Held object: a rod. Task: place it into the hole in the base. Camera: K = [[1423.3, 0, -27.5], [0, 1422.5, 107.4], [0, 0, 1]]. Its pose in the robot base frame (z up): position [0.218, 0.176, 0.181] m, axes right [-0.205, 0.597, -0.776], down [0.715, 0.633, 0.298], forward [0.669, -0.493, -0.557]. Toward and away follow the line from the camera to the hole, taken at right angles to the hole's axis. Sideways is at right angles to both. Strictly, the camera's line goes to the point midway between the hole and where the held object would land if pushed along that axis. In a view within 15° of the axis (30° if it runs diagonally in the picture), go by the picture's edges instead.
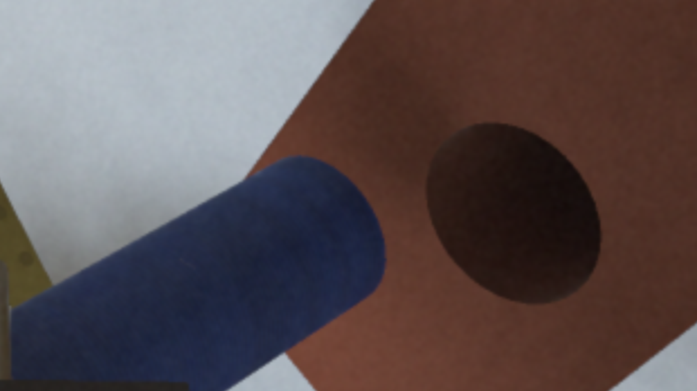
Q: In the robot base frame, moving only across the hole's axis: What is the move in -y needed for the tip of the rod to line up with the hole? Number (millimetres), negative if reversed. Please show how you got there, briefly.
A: Move down in the image ≈ 8.6 mm, along [0.36, 0.93, 0.00]
Move away from the camera ≈ -6.4 mm, along [0.93, -0.36, 0.00]
y: 8.6 × 0.93 + -6.4 × -0.36 = 10.3 mm
Answer: -10.3
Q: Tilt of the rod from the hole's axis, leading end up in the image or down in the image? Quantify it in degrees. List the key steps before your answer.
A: Leading end at (319, 229)
30 mm back along its center line: (119, 351)
If it were straight, that would be at (120, 337)
The difference has a component of 11.8 px down in the image
At about 10.51 px/mm, that's 11.8 / 10.51 = 1.1 mm
Its tail end leans asin(1.1 / 30) = 2° that way, so its leading end points up in the image
Answer: Up, 2°
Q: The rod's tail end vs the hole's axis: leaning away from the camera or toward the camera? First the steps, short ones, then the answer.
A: Leading end at (319, 229)
30 mm back along its center line: (119, 351)
If it were straight, that would be at (120, 337)
The difference has a component of 8.5 px away from the camera
At about 5.96 px/mm, that's 8.5 / 5.96 = 1.4 mm
Its tail end leans asin(1.4 / 30) = 3° that way, so its leading end points toward the camera
Answer: Away
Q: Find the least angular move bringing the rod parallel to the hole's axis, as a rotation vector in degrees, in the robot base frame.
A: [1, -3, 0]
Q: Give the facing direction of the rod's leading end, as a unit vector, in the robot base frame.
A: [-0.06, -0.02, -1.00]
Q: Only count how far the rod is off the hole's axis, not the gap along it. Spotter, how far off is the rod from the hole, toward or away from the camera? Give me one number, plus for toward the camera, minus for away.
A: -6.4 mm
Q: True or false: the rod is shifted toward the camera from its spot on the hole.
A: False
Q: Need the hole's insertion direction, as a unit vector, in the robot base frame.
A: [0.00, 0.00, -1.00]
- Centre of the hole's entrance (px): (509, 214)
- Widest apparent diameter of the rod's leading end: 163 px
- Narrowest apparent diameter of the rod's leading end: 107 px
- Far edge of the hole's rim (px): (444, 248)
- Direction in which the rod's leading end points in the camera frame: [0.78, -0.35, 0.53]
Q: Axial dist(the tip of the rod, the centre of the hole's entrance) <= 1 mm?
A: No
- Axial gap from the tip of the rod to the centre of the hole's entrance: 19.7 mm
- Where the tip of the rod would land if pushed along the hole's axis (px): (428, 171)
